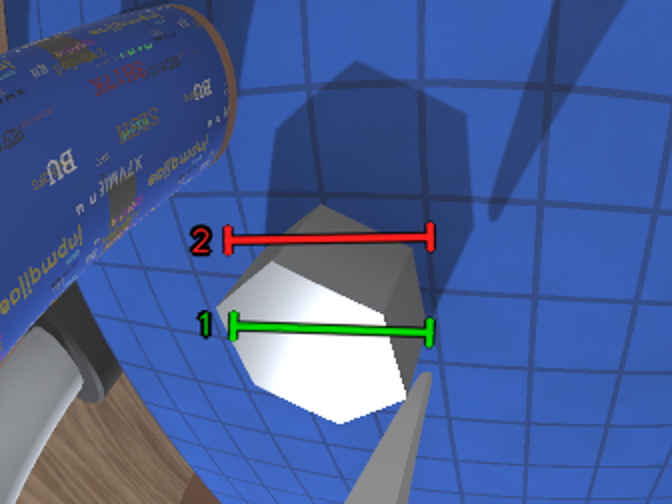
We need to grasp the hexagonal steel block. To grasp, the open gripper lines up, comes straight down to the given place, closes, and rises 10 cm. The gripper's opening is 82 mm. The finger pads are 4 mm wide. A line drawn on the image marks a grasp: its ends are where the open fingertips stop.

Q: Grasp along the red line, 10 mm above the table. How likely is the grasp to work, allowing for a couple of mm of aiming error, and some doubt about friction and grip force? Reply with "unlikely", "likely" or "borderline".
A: unlikely
